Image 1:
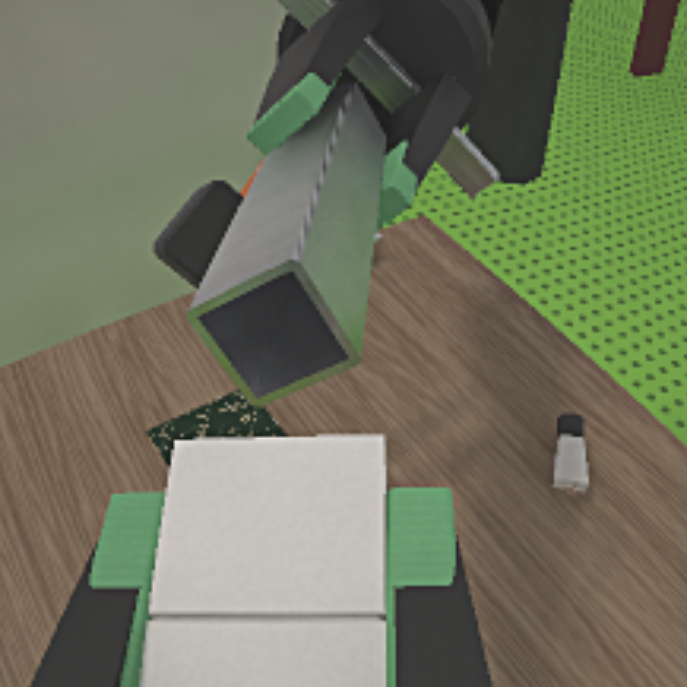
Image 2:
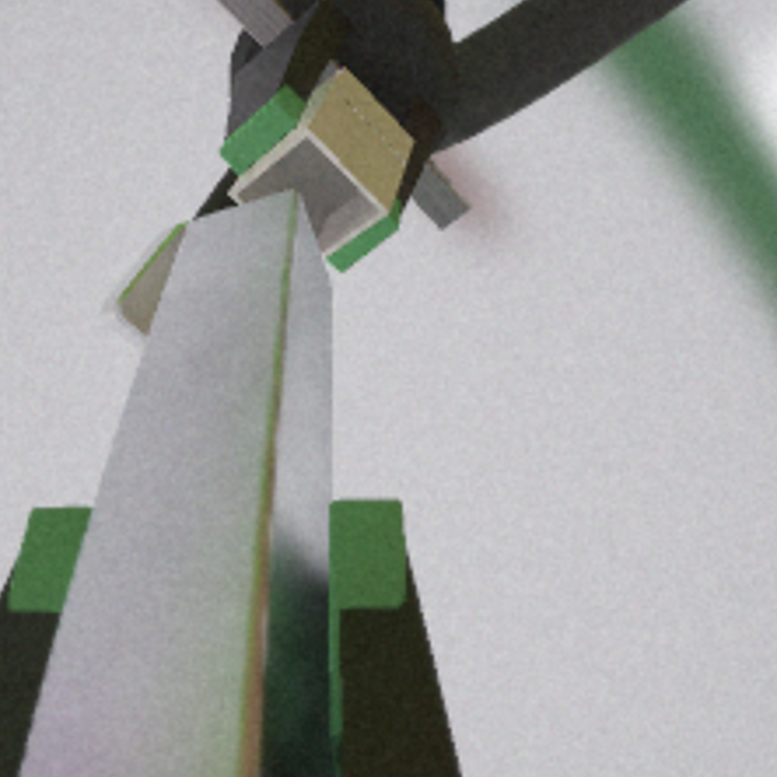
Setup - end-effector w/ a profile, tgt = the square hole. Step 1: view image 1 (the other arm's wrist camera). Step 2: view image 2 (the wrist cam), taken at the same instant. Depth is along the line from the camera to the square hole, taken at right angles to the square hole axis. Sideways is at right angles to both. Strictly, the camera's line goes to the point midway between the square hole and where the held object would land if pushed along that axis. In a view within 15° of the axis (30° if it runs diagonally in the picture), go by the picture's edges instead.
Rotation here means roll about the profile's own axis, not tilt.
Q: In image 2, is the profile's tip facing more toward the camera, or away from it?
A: Away
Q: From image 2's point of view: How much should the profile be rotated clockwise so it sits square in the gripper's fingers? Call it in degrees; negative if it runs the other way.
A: 15
